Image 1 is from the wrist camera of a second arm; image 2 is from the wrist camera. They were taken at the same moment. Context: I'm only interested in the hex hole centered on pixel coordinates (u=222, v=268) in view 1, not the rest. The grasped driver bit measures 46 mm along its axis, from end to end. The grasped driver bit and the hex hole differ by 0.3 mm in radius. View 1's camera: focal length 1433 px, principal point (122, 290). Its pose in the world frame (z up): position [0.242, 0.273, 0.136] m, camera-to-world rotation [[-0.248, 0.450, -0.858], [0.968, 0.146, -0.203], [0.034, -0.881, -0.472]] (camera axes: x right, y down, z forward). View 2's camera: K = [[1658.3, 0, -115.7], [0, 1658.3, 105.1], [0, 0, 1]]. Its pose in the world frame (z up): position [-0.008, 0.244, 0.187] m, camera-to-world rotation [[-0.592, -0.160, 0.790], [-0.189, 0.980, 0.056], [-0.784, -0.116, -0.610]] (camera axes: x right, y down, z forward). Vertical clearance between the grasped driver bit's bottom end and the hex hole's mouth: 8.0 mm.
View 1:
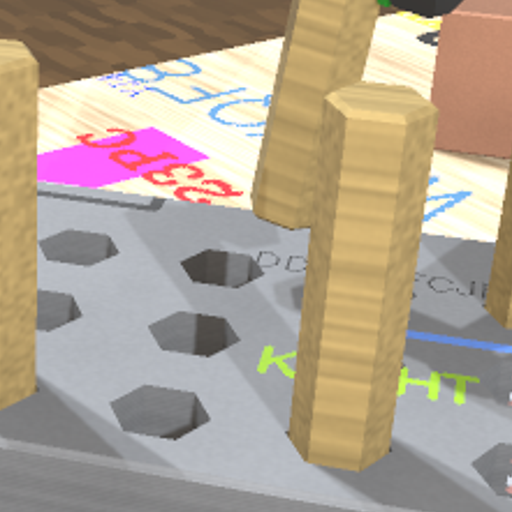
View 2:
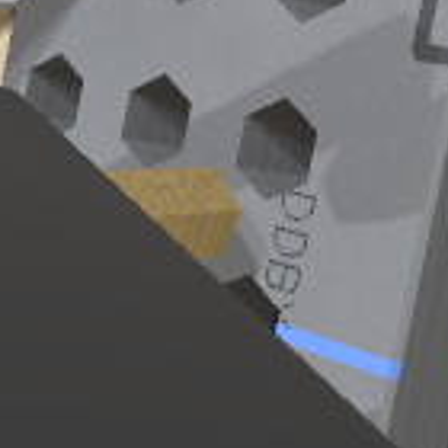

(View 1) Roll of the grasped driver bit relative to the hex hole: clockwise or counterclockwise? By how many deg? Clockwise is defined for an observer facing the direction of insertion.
clockwise, 15°
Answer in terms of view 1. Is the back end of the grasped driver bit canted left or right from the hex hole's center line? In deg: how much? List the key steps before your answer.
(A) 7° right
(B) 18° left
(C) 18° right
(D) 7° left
Tip at (286, 214)
20 mm back along its center line: (325, 46)
If it were straight, that would be at (303, 43)
The difference has a component of 22.2 px right
At about 9.51 px/mm, that's 22.2 / 9.51 = 2.3 mm
Its back end leans asin(2.3 / 20) = 7° that way, so its tip points left
Final answer: A
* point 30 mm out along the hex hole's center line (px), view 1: (240, 18)
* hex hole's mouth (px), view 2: (275, 149)
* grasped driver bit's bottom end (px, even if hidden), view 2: (205, 212)
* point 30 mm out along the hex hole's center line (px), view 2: (49, 113)
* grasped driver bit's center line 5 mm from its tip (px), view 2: (168, 214)
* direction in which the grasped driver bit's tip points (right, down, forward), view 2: [0.79, 0.00, 0.61]
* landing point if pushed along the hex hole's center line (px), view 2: (261, 219)
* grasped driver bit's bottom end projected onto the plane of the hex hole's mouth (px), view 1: (280, 276)
